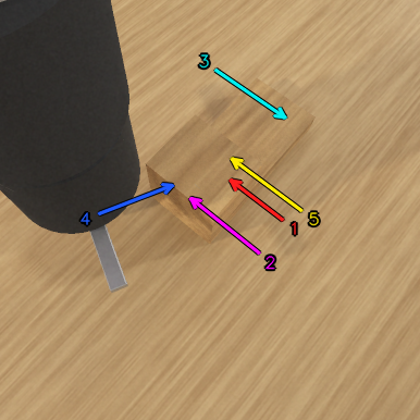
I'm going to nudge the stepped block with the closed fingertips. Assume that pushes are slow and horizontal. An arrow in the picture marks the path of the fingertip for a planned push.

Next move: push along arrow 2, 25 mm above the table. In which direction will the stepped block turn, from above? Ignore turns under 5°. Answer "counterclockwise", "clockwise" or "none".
clockwise
